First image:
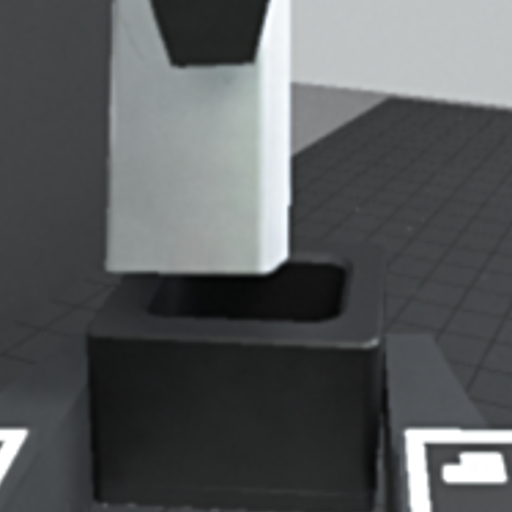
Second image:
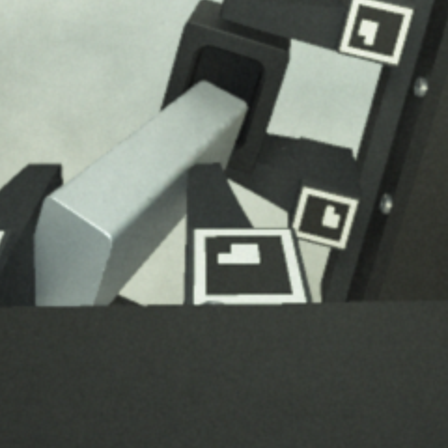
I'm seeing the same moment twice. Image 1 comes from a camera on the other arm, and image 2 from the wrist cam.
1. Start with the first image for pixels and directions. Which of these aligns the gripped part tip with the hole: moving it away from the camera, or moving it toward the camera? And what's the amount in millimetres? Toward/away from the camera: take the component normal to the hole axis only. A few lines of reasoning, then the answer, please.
The first image: tip at (200, 263), hole at (251, 282)
The second image: tip at (211, 126), hole at (219, 98)
Let g be the gap along the axis, d the offset away from the first image's camera, and s the offset to the right in the first image
s ≈ -6.8 mm
In the first image it looks 2.9 mm out along the axis: 0.89 g + 0.45 d + 0.01 s = 2.9
In the second image it looks 0.2 mm across the axis (right is positive): -0.98 d - 0.22 s = 0.2
Solving: g = 2.7 mm, d = 1.3 mm
So: Toward, 1.3 mm
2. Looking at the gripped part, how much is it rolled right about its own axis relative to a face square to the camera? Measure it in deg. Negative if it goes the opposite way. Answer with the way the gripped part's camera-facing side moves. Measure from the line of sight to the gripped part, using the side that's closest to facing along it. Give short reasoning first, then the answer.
Across its tip, its midline runs from (122, 262) to (279, 264)
Square to the camera, that would run from (117, 266) to (281, 260)
So it's rolled about 16° left
So: -16
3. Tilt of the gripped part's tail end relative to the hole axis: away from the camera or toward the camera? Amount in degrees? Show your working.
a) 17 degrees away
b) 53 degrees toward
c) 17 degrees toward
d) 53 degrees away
If it were straight, the gripped part would be seen about 64° from end-on
It's seen about 81° from end-on
Its tail end leans 81 - 64 = 17° away from the camera, so its tip points toward the camera
So: a
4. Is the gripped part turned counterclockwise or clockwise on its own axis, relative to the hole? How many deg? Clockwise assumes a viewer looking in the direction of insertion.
Clockwise, 3 degrees
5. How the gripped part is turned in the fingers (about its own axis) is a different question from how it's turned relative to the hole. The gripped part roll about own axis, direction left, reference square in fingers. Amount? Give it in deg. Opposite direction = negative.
18
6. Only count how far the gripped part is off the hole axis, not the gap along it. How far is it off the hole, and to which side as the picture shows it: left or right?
6.8 mm to the left
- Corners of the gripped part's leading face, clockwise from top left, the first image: (101, 271), (141, 254), (290, 255), (268, 273)
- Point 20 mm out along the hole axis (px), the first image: (250, 143)
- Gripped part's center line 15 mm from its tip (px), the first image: (202, 152)
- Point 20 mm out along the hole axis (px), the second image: (208, 135)
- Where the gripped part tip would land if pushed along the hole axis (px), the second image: (213, 122)
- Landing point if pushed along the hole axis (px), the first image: (200, 281)
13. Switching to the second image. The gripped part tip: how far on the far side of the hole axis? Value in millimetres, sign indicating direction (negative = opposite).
7.0
